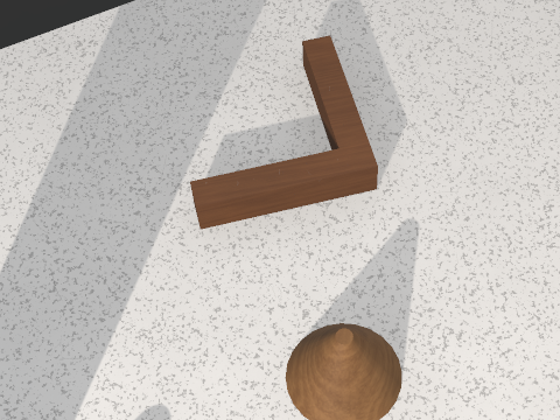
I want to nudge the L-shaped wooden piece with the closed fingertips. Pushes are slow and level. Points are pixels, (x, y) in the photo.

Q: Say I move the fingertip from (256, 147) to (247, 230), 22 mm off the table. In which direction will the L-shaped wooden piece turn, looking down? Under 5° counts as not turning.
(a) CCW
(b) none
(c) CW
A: a
